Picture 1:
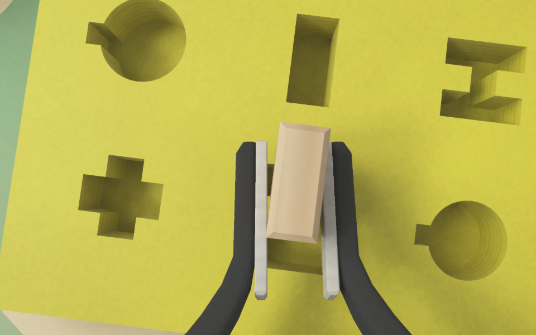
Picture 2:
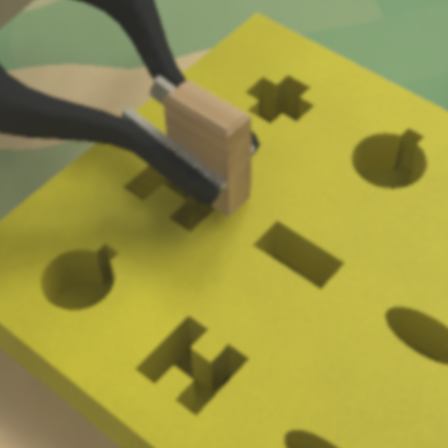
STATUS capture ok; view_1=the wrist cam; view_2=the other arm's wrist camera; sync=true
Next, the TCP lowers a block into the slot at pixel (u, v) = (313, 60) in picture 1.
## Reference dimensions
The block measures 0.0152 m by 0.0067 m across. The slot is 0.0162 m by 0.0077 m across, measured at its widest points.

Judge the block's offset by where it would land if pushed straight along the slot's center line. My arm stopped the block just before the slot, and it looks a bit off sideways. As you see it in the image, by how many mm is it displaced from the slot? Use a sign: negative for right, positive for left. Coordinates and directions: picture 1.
+4.1 mm

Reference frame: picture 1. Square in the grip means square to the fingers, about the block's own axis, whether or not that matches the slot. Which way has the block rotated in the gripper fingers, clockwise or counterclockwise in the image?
Clockwise

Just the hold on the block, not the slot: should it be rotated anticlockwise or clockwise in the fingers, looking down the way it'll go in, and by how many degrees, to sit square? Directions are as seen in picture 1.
Anticlockwise, 7.1°

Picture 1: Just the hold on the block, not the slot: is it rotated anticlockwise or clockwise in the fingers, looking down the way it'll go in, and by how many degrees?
Clockwise, 7.1°

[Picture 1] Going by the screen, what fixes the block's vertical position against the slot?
Bring it higher

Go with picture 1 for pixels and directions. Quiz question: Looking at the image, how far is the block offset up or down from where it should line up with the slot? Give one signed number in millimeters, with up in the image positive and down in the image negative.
-22.5 mm

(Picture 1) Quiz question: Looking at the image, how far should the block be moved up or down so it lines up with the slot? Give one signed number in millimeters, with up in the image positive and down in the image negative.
+22.5 mm
